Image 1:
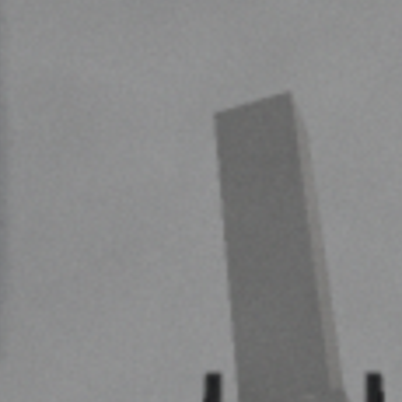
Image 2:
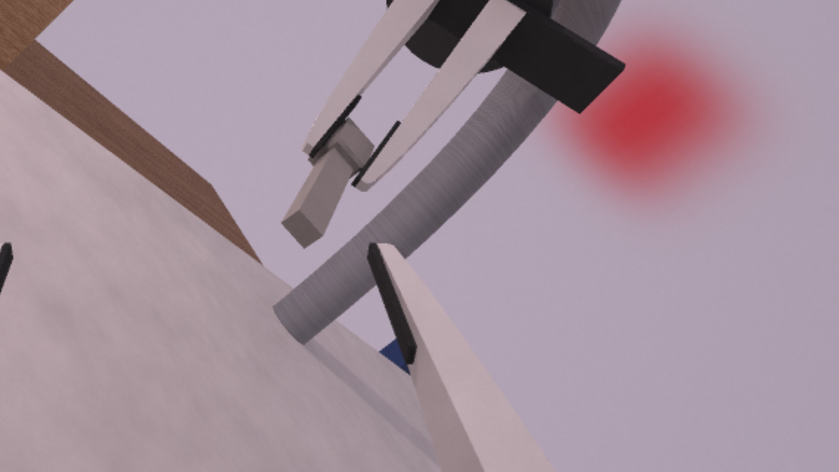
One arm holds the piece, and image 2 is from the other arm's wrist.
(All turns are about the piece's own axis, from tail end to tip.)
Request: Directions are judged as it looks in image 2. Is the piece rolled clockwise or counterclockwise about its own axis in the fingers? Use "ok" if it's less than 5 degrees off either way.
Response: clockwise
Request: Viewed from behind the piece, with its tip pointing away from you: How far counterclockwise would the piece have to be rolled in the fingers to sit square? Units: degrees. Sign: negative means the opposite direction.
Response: -17
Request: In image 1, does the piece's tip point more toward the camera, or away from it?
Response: away
